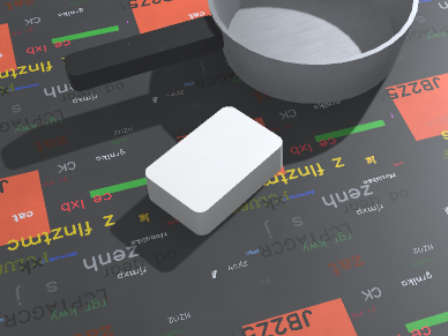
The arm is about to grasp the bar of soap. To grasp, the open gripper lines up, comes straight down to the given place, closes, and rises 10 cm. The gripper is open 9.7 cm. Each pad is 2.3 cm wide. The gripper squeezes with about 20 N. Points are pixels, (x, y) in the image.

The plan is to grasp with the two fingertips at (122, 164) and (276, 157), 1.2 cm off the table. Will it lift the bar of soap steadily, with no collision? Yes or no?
No
